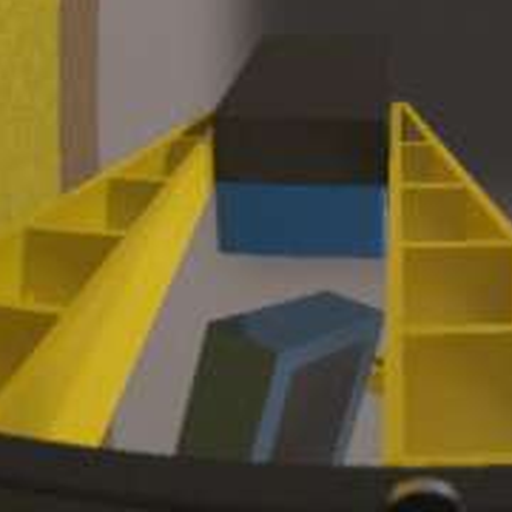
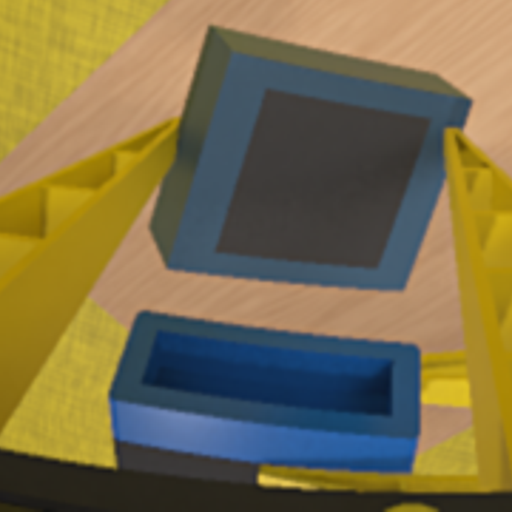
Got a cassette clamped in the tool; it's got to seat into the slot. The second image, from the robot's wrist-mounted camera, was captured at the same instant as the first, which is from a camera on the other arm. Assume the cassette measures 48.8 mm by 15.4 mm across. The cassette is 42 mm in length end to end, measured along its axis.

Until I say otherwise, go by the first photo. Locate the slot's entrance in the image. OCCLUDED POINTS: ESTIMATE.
(317, 189)
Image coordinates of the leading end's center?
(305, 317)
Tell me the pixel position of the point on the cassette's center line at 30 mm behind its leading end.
(271, 443)
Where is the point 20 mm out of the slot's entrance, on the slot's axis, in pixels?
(319, 280)
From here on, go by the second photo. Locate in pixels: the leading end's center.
(277, 264)
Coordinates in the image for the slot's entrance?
(269, 374)
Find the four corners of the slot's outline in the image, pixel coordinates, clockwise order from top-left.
(157, 329), (393, 359), (392, 416), (140, 384)
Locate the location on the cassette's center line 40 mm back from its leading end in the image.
(340, 75)
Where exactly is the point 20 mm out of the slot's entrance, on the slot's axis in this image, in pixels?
(273, 306)
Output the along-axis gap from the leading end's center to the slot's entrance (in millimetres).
29 mm
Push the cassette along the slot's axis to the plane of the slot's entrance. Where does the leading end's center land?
(272, 364)
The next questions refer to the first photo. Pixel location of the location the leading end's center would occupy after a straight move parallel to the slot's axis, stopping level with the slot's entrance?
(301, 189)
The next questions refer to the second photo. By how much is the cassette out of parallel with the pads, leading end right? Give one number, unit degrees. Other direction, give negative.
-17
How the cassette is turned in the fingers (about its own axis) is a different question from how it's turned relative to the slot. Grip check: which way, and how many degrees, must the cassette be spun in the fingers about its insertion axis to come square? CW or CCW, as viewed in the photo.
CW 27°
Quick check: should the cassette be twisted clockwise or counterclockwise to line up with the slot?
clockwise
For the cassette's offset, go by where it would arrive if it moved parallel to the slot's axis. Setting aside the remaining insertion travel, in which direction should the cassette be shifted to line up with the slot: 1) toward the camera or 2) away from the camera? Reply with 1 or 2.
1
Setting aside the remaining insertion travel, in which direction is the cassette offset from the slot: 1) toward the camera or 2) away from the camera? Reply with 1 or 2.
2
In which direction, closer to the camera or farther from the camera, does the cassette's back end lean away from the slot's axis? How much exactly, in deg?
Farther, 14°
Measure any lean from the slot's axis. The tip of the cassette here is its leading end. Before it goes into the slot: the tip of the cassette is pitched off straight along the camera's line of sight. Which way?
Toward the lens
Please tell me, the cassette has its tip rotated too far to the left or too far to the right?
Too far to the left.
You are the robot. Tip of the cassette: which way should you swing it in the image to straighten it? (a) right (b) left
a
